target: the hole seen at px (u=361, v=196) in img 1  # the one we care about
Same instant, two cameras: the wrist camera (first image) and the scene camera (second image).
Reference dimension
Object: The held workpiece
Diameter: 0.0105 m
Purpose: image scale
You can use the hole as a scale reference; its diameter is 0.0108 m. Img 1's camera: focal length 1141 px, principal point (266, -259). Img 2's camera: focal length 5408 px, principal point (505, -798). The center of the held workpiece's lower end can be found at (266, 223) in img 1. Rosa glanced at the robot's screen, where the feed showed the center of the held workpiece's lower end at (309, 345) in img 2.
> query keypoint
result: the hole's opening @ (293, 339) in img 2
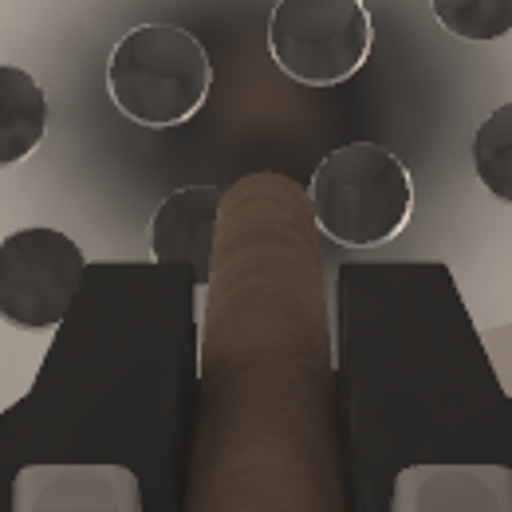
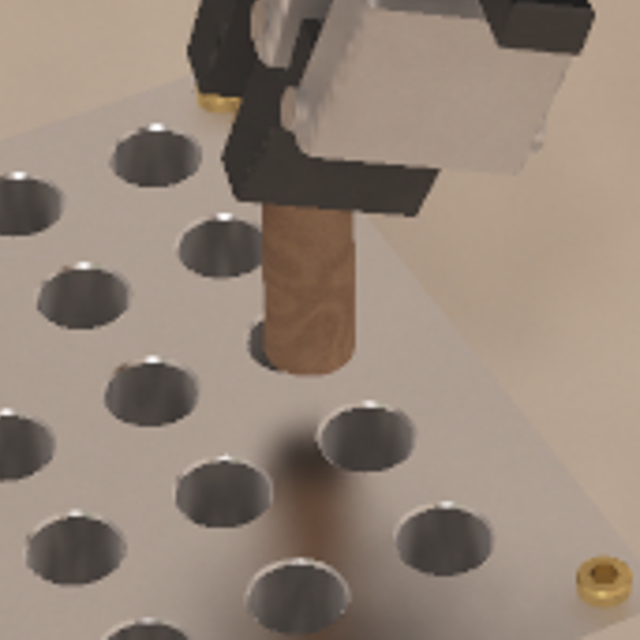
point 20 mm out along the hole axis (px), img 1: (378, 276)
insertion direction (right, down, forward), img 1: [0.00, 0.02, 1.00]
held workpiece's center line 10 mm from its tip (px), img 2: (308, 279)
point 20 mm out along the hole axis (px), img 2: (291, 208)
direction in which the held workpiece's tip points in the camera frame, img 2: [-0.01, 0.86, 0.51]
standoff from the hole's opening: 8.5 mm
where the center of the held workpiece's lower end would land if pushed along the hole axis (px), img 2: (310, 400)
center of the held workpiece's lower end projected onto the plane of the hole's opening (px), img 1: (266, 192)

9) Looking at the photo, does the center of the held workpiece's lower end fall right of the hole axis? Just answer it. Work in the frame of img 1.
no

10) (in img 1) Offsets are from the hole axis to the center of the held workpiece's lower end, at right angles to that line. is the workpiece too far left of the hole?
yes

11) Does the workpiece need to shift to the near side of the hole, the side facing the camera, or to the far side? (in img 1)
far

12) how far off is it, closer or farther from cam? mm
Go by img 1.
closer, 1.5 mm
